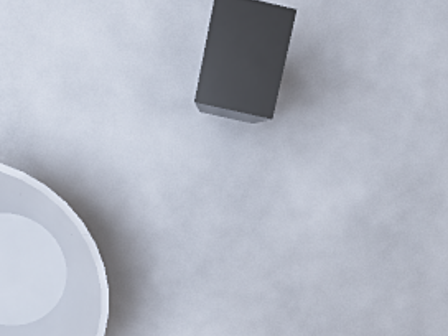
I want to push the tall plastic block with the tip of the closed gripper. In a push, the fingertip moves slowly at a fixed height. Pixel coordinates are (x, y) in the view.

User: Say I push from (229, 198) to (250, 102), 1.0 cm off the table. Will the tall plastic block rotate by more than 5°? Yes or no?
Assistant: Yes

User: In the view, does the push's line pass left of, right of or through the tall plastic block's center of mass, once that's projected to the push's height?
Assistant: Right of it

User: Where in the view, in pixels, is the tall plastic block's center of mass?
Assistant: (238, 71)

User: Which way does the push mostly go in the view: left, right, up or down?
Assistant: up
